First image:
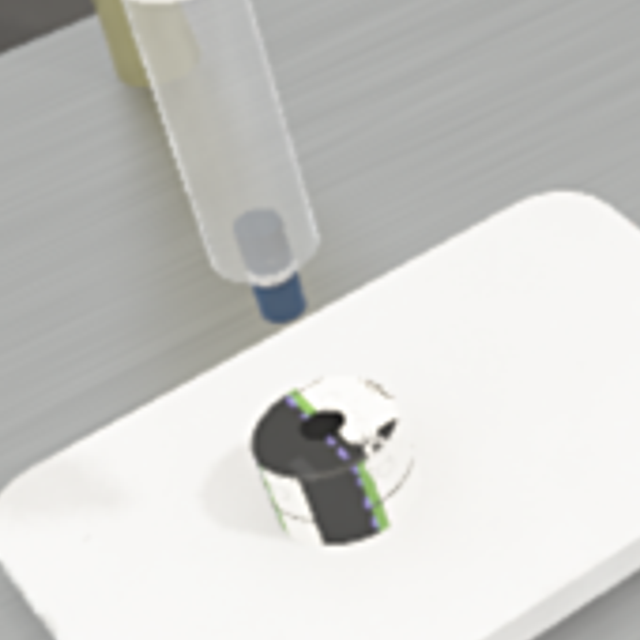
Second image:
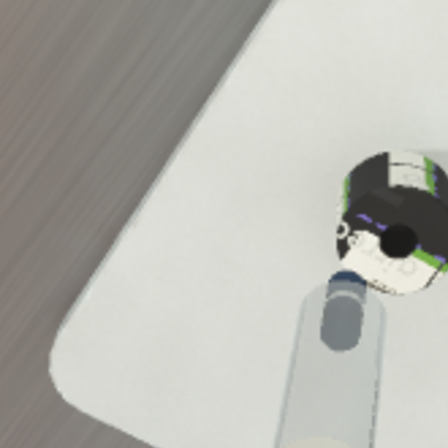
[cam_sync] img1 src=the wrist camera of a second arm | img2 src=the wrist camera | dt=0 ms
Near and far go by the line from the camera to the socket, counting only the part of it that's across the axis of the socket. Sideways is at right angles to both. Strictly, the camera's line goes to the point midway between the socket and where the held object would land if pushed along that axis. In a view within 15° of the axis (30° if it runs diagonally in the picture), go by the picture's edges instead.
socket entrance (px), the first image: [323, 424]
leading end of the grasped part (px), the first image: [284, 309]
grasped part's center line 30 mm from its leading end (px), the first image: [202, 50]
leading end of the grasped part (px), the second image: [347, 286]
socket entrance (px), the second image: [398, 241]
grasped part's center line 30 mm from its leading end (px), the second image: [325, 433]
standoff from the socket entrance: 22.4 mm
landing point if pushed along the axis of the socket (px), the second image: [349, 197]
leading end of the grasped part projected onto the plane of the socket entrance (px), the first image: [345, 475]

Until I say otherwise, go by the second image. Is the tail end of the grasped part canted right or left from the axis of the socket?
left

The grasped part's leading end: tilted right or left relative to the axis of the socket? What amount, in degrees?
right, 3°

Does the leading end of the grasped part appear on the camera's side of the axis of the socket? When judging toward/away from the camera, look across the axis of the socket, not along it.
yes

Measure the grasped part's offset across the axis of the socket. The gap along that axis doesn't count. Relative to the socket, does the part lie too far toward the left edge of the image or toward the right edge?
It lies too far toward the left edge.

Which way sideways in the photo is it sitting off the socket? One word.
left

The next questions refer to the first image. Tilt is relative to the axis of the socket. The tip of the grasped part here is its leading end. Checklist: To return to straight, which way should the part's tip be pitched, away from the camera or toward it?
The tip should be pitched 3° toward the camera.

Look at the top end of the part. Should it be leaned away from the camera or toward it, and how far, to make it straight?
Away from the camera, 3 degrees

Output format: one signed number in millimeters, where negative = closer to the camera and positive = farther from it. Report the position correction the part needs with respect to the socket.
8.6
